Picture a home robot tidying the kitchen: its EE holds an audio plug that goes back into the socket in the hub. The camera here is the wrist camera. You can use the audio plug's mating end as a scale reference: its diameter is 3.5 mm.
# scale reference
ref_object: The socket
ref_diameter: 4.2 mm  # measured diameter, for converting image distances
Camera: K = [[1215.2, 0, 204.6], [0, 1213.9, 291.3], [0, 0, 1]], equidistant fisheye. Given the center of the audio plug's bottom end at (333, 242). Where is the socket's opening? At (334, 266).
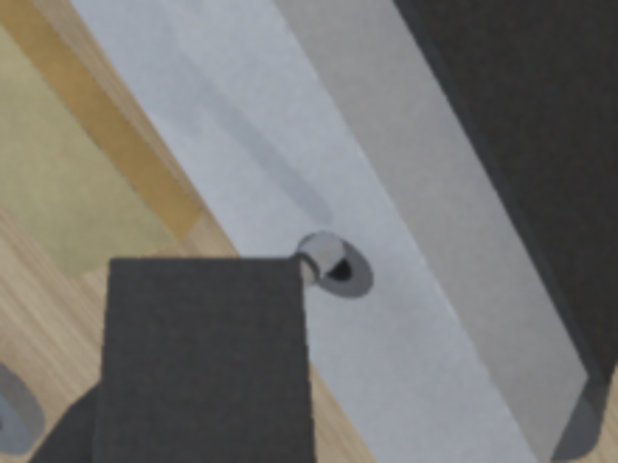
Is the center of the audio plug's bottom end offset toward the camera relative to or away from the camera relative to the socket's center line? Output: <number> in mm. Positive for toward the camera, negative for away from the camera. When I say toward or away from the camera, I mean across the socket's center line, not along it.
4.7

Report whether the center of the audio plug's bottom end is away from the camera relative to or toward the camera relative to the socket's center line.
toward
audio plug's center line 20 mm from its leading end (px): (195, 363)
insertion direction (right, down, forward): [0.51, -0.66, 0.55]
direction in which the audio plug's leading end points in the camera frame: [0.67, -0.56, 0.49]
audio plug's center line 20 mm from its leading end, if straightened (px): (232, 387)
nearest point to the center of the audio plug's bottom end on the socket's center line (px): (328, 274)
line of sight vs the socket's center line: 52°
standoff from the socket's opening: 1.4 mm
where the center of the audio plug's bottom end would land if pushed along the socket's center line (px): (339, 233)
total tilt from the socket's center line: 11°
